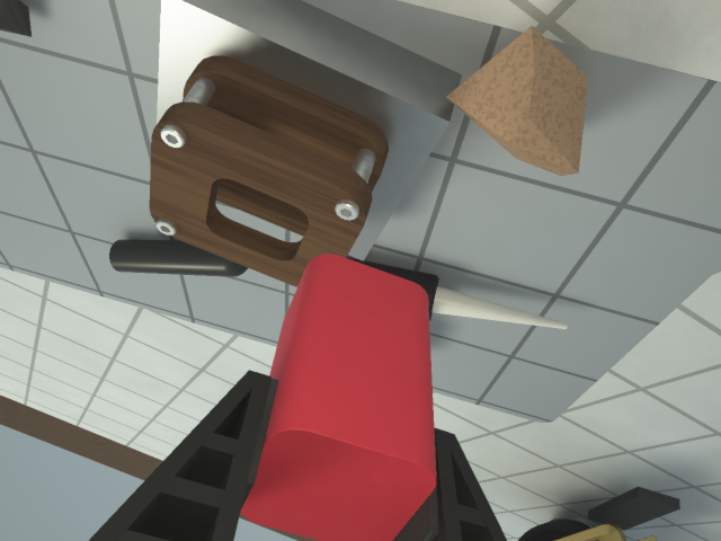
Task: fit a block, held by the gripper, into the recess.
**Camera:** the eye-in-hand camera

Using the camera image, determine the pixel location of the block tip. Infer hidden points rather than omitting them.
[353, 314]
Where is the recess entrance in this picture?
[255, 222]
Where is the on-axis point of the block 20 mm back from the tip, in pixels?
[344, 391]
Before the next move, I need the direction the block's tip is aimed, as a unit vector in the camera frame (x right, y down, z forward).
[0.06, -0.59, 0.81]
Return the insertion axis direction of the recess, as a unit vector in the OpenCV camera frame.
[0.25, -0.79, 0.56]
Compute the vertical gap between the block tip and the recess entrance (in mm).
31 mm
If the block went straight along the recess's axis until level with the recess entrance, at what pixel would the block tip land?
[389, 199]
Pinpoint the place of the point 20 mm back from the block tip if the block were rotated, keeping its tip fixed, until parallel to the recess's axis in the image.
[324, 407]
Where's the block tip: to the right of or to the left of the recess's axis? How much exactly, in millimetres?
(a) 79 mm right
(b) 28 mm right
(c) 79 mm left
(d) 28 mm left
b
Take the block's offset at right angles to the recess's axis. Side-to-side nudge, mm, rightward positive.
-28 mm
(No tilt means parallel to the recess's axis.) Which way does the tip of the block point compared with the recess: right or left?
Left
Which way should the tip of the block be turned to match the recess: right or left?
Right
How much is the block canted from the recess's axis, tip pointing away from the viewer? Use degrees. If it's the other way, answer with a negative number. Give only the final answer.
21
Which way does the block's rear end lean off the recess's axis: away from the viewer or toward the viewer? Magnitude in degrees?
toward, 21°
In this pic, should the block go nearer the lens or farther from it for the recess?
Farther
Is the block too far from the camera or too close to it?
Too close to the camera, by 28 mm.
